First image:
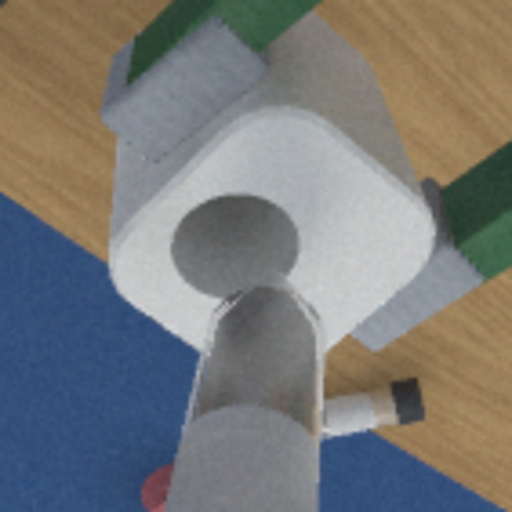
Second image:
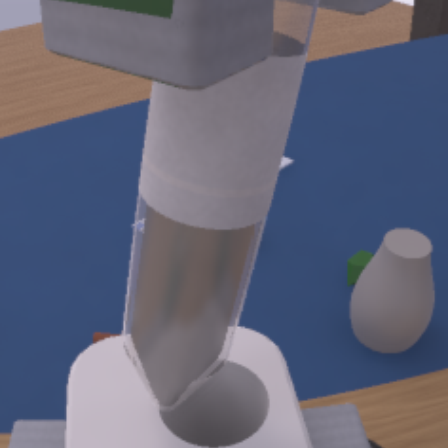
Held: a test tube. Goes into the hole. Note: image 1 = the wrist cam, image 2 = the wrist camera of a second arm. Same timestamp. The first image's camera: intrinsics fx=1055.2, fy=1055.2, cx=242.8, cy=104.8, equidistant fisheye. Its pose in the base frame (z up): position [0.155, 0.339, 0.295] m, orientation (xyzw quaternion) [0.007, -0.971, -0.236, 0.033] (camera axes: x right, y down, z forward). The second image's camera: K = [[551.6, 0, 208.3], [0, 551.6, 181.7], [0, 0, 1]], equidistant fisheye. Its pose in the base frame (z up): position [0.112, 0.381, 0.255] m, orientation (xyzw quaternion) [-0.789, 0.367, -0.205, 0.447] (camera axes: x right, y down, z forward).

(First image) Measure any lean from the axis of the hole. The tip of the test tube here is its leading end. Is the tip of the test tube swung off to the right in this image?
Yes.
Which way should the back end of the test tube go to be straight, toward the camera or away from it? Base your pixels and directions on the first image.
Away from the camera, by 6°.
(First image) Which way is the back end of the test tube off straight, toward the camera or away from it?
Toward the camera, by 6°.
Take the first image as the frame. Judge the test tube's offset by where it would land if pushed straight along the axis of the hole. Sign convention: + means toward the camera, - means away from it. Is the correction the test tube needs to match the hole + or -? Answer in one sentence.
The correction is +.
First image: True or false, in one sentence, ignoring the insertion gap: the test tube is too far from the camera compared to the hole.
True, it is too far from the camera.
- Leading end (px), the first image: (273, 282)
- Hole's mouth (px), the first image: (235, 248)
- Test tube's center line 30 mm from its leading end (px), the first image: (251, 440)
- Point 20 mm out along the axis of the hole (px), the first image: (247, 358)
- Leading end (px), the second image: (165, 401)
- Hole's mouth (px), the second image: (213, 401)
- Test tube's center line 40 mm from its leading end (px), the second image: (217, 128)
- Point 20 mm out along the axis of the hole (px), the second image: (214, 297)
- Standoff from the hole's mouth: 0.0 cm
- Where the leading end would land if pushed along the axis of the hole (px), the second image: (165, 403)
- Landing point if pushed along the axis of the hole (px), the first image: (273, 279)
